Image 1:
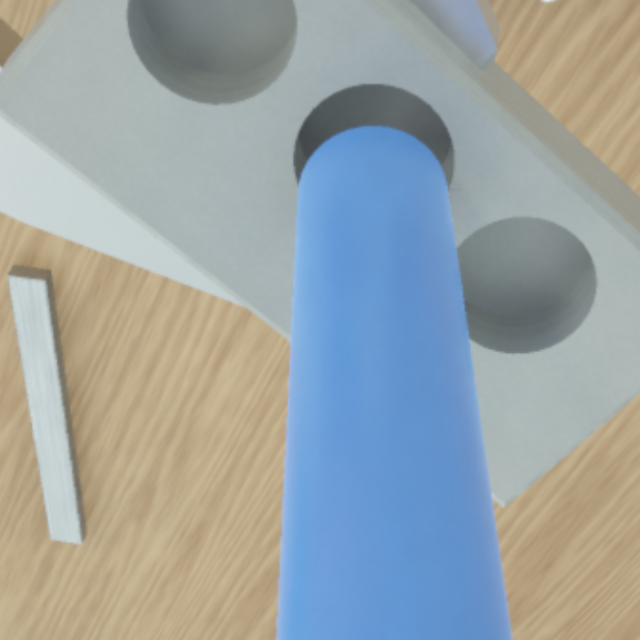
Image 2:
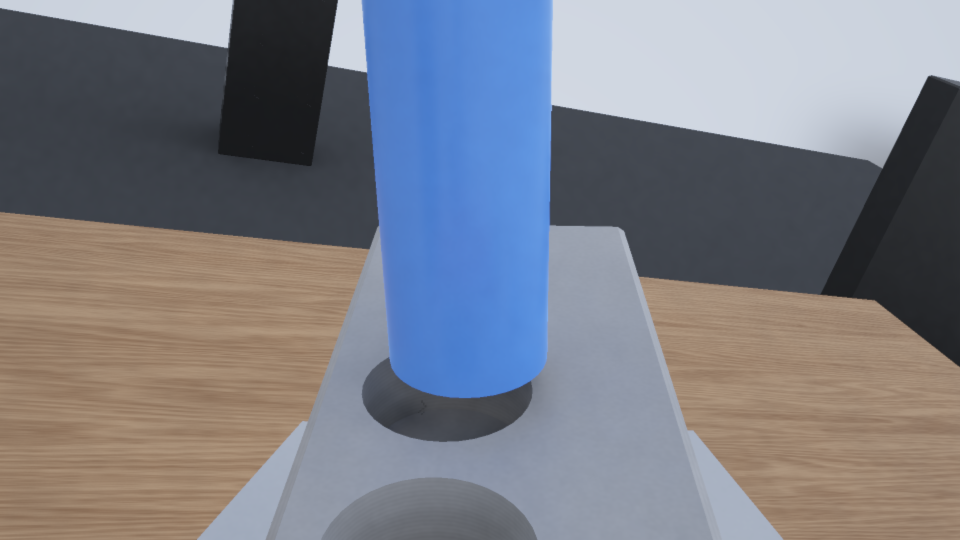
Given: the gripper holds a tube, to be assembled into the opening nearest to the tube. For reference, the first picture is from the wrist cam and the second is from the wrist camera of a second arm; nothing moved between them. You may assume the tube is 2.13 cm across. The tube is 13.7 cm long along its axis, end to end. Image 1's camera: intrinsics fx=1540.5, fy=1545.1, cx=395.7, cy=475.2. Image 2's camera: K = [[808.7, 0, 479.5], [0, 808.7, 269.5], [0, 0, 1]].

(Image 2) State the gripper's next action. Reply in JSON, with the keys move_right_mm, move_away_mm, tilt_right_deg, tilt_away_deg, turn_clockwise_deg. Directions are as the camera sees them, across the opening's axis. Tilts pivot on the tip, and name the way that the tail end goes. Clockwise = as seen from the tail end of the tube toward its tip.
{"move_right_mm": -2.9, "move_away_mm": -2.2, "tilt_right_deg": 2, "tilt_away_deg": -2, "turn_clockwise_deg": 0}
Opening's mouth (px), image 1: [374, 161]
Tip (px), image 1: [372, 197]
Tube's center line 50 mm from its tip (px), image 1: [381, 381]
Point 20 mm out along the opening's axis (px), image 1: [371, 223]
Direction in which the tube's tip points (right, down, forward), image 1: [-0.03, -0.57, 0.82]
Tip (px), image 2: [468, 353]
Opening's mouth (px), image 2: [447, 387]
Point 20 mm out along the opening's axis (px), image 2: [445, 254]
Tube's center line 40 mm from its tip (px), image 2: [459, 52]
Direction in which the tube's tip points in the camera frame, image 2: [0.02, 0.91, 0.42]
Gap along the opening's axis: 4.0 mm
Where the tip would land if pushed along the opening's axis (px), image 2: [468, 378]
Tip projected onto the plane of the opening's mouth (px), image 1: [373, 185]
